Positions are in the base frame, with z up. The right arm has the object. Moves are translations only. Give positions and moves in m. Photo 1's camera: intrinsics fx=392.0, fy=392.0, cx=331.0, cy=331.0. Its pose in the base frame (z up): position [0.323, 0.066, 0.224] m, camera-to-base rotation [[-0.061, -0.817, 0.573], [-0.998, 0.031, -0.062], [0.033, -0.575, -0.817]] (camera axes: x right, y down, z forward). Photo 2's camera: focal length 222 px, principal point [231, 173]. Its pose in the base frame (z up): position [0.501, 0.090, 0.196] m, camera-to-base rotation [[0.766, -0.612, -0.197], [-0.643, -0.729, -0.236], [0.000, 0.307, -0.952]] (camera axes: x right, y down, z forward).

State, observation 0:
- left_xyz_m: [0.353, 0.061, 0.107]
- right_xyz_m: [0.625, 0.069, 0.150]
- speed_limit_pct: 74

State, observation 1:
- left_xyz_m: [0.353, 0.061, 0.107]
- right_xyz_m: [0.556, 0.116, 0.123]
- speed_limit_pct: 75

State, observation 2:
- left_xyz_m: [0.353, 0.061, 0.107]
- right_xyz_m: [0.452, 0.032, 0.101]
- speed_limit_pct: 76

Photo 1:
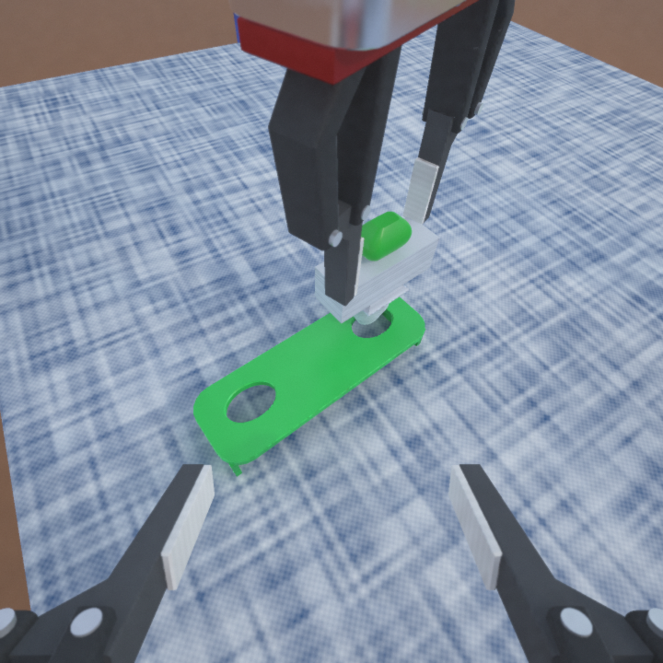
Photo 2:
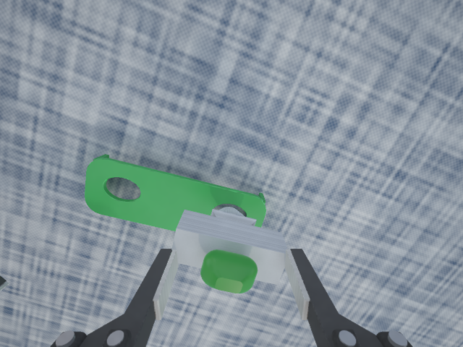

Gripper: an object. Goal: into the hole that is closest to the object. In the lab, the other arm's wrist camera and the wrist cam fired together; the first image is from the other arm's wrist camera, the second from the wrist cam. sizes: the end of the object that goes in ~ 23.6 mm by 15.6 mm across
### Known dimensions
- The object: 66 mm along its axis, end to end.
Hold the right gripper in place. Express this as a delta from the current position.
[0.000, 0.000, 0.000]

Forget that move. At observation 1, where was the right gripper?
[0.556, 0.116, 0.123]

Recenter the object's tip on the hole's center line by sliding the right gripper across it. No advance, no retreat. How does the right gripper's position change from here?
[-0.002, -0.002, 0.000]
